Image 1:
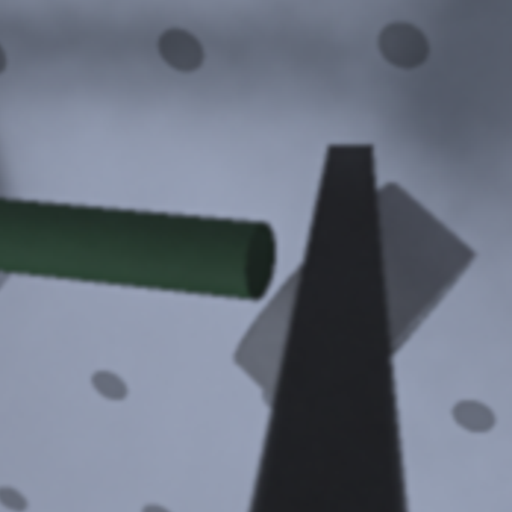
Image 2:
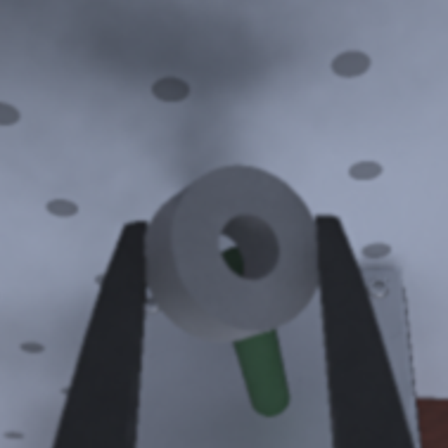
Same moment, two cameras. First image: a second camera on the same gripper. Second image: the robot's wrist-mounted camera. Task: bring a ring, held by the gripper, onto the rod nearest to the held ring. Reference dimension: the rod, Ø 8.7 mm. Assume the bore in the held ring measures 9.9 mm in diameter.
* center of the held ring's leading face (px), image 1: (315, 270)
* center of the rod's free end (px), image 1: (261, 261)
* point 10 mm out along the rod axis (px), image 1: (347, 270)
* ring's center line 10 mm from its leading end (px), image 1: (387, 335)
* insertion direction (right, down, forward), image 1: [-0.95, -0.05, 0.31]
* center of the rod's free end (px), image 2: (237, 268)
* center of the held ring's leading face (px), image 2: (215, 263)
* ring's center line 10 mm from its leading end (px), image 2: (245, 249)
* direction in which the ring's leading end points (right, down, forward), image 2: [-0.45, 0.16, 0.88]
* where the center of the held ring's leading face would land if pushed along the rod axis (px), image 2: (222, 288)
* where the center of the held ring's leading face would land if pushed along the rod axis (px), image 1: (245, 263)
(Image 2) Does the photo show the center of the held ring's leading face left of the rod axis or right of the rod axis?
left
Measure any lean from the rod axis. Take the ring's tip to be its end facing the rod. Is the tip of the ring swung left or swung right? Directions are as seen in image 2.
It's swung left.
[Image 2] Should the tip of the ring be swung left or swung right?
It should be swung right.
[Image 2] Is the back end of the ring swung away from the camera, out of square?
No
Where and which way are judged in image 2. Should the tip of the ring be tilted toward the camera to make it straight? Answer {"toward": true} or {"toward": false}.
{"toward": true}
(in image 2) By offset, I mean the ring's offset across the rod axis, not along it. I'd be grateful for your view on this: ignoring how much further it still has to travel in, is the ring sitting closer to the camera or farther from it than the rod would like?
closer
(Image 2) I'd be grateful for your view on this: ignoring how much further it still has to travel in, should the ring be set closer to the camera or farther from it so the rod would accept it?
farther
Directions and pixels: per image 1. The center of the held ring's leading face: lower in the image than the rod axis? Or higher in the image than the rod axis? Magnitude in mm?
0.4 mm lower
